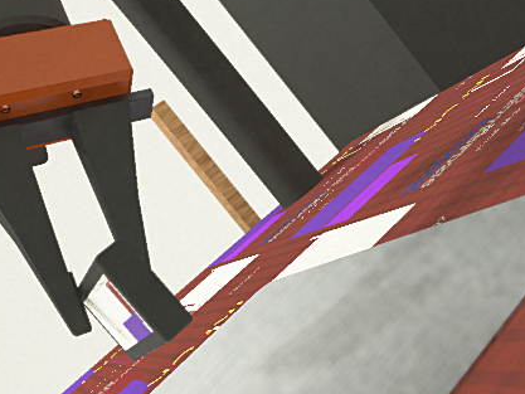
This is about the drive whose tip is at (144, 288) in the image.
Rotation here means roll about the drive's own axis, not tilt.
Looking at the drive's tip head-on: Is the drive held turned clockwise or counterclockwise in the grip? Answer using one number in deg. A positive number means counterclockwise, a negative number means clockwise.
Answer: 22

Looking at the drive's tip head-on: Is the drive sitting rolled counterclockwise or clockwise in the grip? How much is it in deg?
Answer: 22 degrees counterclockwise

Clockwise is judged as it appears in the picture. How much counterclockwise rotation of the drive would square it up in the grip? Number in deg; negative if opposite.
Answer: -22

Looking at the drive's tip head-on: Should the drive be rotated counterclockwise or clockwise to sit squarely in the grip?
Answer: Clockwise
